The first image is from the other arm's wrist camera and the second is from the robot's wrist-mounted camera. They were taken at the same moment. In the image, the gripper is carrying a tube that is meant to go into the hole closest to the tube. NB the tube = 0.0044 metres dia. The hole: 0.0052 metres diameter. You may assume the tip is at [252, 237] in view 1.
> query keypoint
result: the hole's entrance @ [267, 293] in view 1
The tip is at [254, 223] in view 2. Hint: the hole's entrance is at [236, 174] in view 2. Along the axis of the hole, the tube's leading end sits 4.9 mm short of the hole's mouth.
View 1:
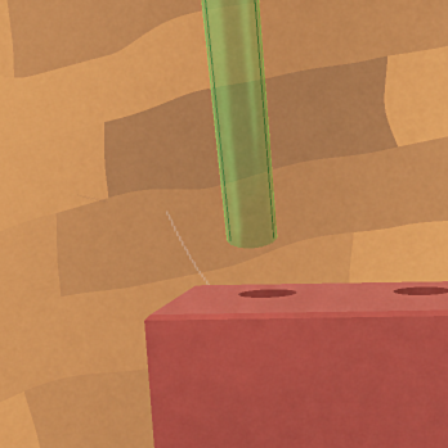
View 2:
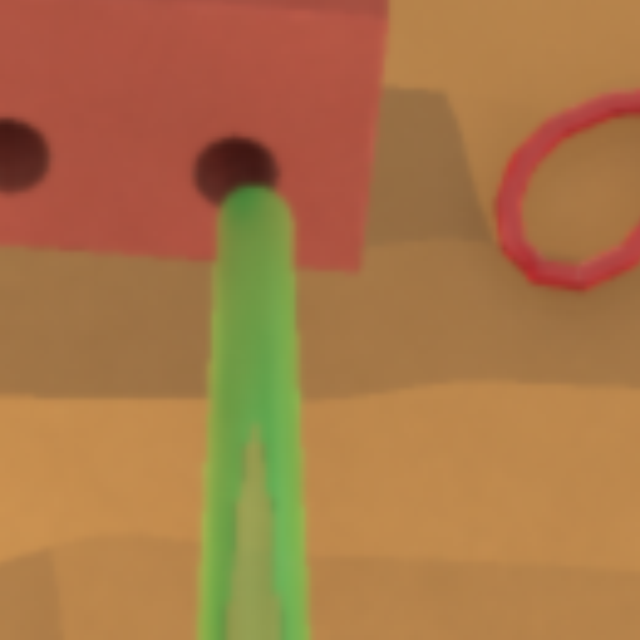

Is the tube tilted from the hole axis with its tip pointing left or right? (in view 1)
Right
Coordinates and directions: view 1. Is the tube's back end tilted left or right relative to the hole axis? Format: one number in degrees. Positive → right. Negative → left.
-1.9
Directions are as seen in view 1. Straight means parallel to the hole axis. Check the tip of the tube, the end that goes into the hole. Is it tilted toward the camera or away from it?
Away from it
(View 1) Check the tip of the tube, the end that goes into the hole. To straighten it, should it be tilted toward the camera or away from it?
Toward the camera
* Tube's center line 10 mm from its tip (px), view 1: [241, 127]
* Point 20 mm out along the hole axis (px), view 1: [256, 58]
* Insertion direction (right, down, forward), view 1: [0.02, 0.97, 0.23]
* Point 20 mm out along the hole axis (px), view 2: [231, 355]
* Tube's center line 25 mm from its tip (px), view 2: [254, 317]
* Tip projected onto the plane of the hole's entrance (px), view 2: [255, 180]
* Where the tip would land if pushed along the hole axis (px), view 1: [255, 293]
